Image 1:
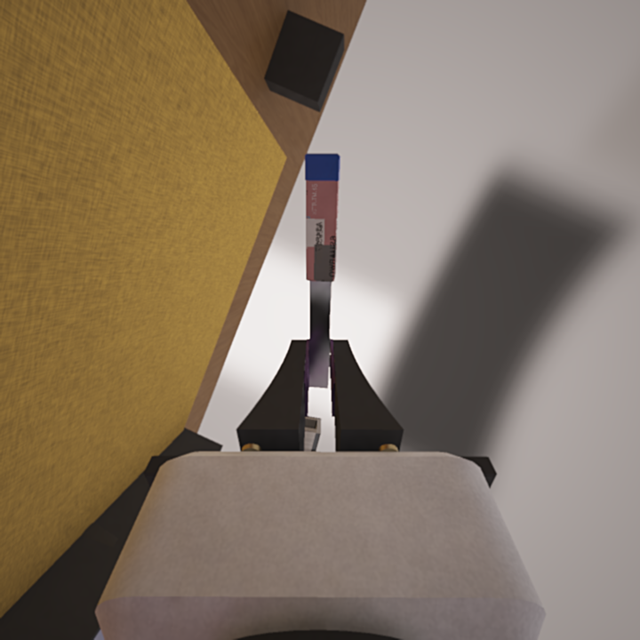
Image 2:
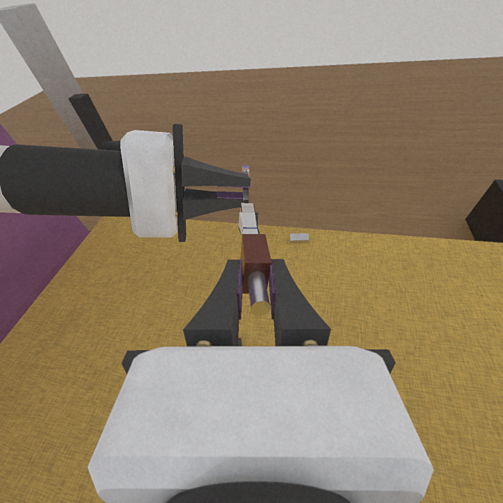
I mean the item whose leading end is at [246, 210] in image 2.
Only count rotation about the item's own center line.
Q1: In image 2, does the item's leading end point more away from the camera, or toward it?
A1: Away
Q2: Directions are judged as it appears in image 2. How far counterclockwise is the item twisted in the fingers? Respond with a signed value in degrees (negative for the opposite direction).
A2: -6
